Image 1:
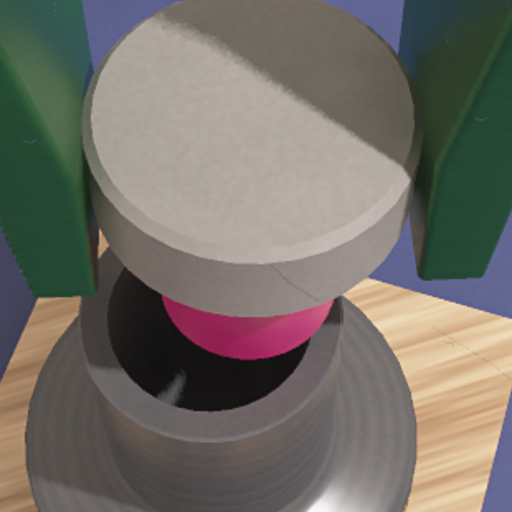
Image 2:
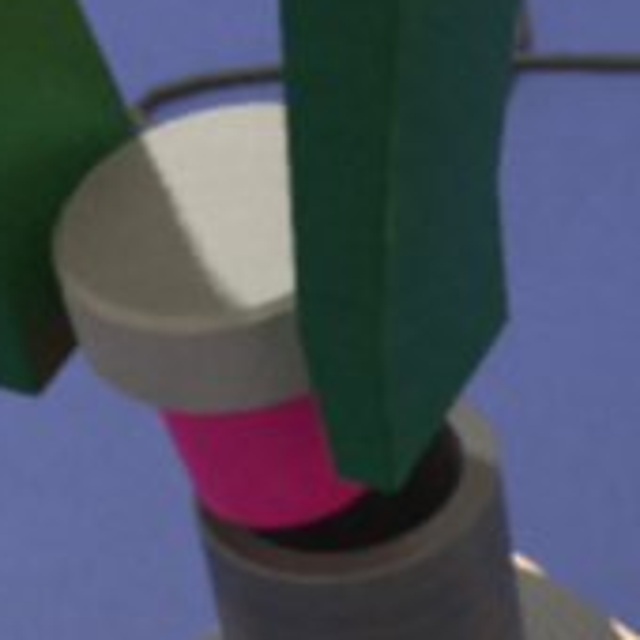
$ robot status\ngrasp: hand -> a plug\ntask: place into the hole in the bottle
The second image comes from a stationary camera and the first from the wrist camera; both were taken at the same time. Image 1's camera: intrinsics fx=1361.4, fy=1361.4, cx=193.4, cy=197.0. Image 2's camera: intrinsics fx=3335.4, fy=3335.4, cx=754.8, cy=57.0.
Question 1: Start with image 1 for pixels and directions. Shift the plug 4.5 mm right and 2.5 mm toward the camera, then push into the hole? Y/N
No. That move goes the wrong way. Swing the plug's top 3° toward the camera, pivoting on its bottom. Shift the plug 4.5 mm left and 2.5 mm toward the camera. Then push it straight in.
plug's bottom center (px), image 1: (247, 280)
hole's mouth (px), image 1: (210, 314)
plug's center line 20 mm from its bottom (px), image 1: (250, 181)
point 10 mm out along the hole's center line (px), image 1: (206, 274)
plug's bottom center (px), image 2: (289, 453)
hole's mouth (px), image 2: (346, 470)
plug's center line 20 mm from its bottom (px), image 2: (248, 302)
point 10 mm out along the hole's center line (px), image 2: (332, 394)
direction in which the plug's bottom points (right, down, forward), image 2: [0.11, 0.79, 0.61]
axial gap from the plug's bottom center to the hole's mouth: 3.1 mm
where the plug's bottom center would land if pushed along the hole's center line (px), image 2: (294, 476)
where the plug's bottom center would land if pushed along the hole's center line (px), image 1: (248, 292)
